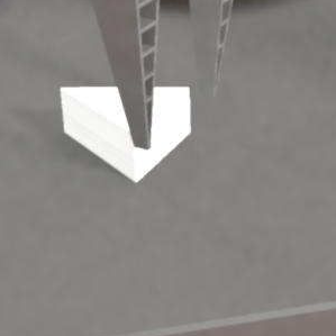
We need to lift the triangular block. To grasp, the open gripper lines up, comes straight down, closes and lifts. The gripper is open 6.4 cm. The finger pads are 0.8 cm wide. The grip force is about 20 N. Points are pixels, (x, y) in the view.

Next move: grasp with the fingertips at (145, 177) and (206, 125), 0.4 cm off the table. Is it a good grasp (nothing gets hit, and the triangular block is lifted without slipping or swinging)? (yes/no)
no
